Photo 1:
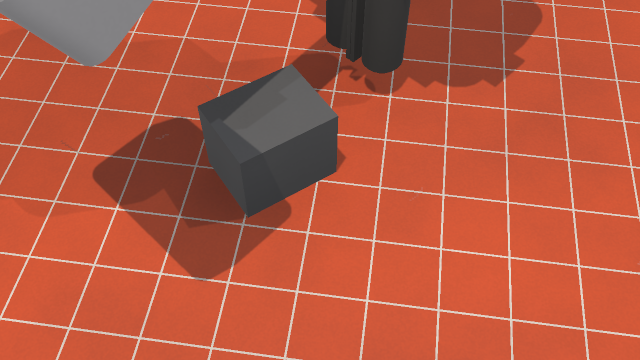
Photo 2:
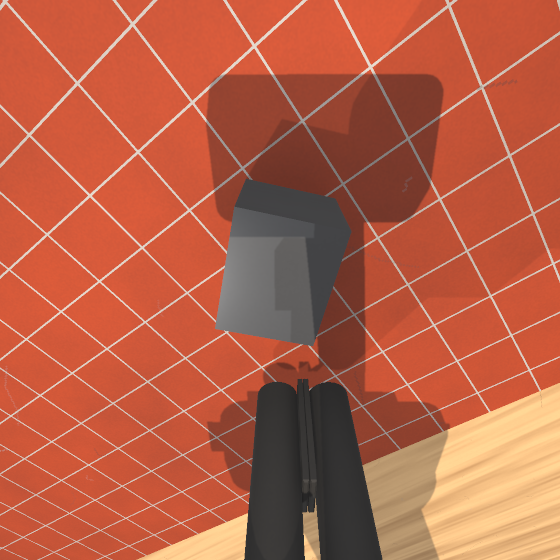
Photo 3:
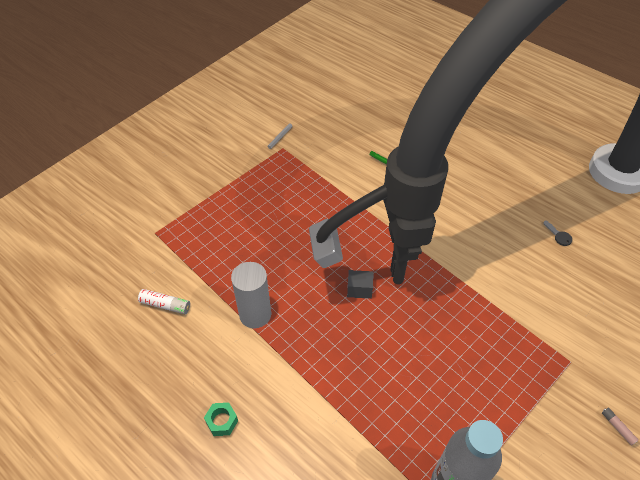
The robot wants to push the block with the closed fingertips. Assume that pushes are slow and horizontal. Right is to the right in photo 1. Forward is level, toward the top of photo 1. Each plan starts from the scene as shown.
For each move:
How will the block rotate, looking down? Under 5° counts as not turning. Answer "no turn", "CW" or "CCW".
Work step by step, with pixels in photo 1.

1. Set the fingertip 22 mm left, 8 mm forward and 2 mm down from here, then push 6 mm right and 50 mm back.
Center of mass: (270, 140)
Path: (299, 37) to (315, 145)
Looking along the push, its line passes 14 mm left of the center of mass.
Pushing on the left turns it clockwise.
Answer: CW

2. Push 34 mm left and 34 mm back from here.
Center of mass: (270, 140)
Path: (363, 50) to (260, 124)
Looking along the push, its line passes 8 mm right of the center of mass.
Pushing on the right turns it counterclockwise.
Answer: CCW

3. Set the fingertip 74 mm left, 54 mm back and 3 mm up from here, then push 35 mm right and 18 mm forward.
Center of mass: (270, 140)
Path: (119, 168) to (242, 123)
Looking along the push, its line passes 9 mm left of the center of mass.
Pushing on the left turns it clockwise.
Answer: CW

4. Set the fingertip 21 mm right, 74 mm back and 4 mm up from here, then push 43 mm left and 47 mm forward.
Center of mass: (270, 140)
Path: (451, 224) to (299, 100)
Looking along the push, its line passes 16 mm right of the center of mass.
Pushing on the right turns it counterclockwise.
Answer: CCW

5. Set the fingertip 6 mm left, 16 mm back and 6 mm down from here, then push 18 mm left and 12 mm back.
Center of mass: (270, 140)
Path: (347, 96) to (293, 122)
Looking along the push, its line passes 8 mm right of the center of mass.
Pushing on the right turns it counterclockwise.
Answer: CCW

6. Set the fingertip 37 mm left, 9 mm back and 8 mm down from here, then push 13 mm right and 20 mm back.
Center of mass: (270, 140)
Path: (257, 85) to (294, 129)
Looking along the push, its line passes 12 mm left of the center of mass.
Pushing on the left turns it clockwise.
Answer: CW
